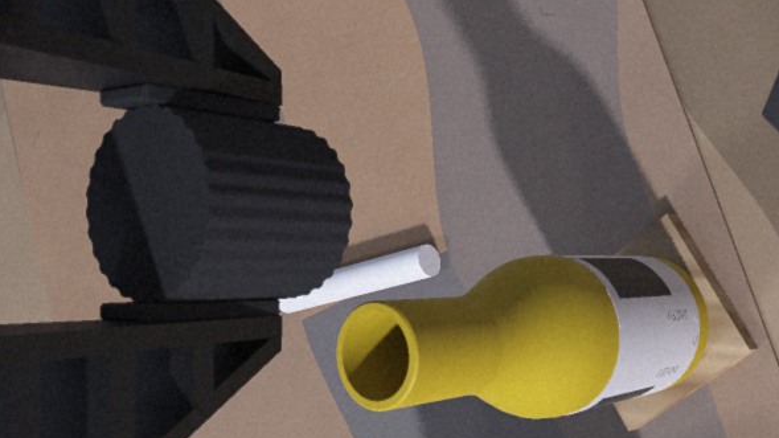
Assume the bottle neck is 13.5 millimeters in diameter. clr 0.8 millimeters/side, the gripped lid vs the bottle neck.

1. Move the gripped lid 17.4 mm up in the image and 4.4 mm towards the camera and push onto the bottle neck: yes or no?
No. That move goes the wrong way. Shift the gripped lid 17.4 mm down in the image and 4.4 mm towards the camera. Then slide it straight on.
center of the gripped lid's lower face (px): (290, 212)
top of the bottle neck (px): (374, 356)
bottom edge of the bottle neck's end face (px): (376, 411)
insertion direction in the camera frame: [0.49, 0.00, 0.87]
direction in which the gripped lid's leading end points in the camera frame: [0.49, 0.00, 0.87]
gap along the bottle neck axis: 8.5 mm
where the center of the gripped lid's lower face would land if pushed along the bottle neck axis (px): (345, 215)
